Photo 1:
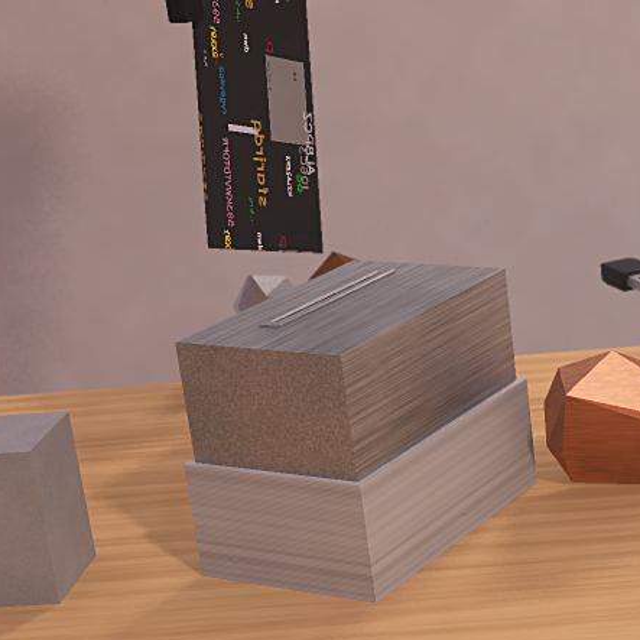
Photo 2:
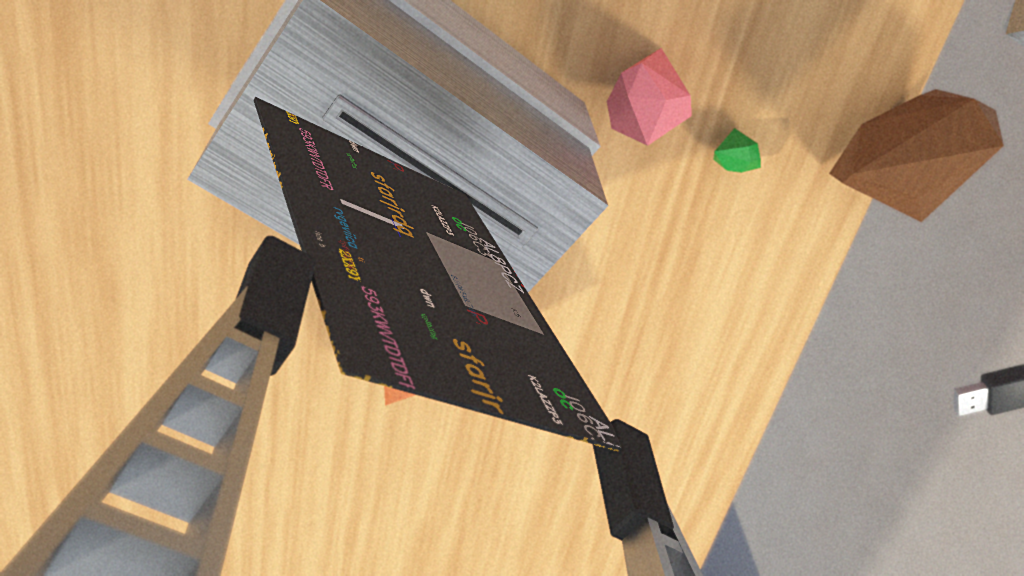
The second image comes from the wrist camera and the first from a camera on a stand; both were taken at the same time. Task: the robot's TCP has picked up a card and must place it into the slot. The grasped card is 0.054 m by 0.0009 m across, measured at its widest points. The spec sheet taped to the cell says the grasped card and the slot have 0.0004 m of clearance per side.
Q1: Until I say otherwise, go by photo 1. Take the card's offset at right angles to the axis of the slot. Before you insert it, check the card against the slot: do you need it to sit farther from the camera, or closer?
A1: Farther
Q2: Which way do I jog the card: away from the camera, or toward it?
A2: away
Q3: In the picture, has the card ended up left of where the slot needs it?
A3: Yes
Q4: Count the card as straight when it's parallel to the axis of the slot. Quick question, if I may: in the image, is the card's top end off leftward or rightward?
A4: It is off 4° rightward.
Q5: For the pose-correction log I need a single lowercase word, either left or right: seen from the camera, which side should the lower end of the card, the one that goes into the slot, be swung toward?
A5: right
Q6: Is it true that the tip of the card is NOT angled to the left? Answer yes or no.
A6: no
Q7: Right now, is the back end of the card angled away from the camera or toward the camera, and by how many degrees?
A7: Away from the camera, 17 degrees
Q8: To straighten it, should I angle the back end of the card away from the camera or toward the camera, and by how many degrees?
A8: Toward the camera, 17 degrees
